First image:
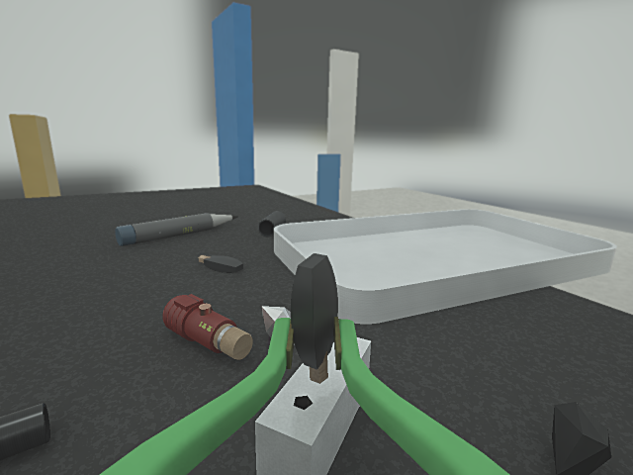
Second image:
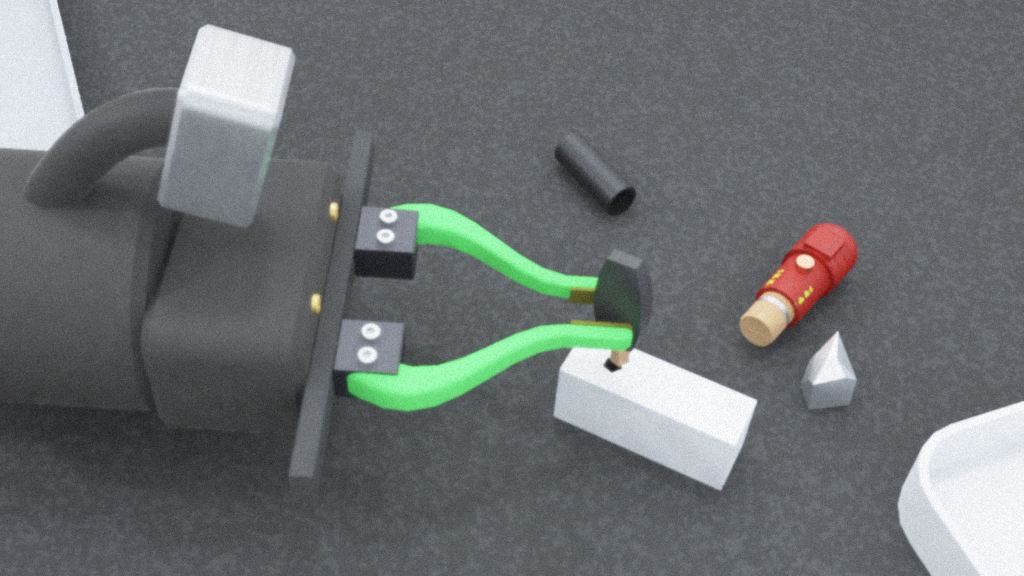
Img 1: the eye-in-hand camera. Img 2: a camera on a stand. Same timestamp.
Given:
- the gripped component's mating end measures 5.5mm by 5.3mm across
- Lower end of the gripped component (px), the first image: (318,377)
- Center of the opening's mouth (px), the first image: (302,402)
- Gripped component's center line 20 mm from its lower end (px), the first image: (315,320)
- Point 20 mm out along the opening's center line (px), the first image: (303,345)
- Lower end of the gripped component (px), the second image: (620,359)
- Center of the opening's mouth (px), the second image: (612,364)
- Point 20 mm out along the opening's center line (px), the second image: (621,320)
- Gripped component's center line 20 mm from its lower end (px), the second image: (622,309)
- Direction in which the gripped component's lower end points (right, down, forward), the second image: [0.02, 0.72, 0.69]
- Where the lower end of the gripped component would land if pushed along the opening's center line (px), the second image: (616,377)
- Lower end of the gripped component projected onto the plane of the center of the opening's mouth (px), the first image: (318,400)
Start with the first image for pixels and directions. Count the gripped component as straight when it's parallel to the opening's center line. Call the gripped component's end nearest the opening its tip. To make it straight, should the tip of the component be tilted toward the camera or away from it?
The tip should be tilted 5° toward the camera.
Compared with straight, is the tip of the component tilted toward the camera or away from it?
The tip is tilted 5° away from the camera.
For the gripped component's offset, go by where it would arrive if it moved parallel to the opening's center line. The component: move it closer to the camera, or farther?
Closer
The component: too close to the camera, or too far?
Too far
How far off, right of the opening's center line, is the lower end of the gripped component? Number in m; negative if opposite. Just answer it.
0.0047
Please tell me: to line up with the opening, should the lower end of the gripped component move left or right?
Left
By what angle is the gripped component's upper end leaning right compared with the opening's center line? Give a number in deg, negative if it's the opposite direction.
-4
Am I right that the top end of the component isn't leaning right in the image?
Yes
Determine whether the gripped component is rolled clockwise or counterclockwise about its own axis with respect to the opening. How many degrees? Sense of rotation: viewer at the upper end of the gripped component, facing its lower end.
Clockwise, 4 degrees
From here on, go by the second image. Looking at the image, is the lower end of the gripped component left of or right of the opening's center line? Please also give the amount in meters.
Right, 0.0017 m
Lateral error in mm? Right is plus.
1.7 mm
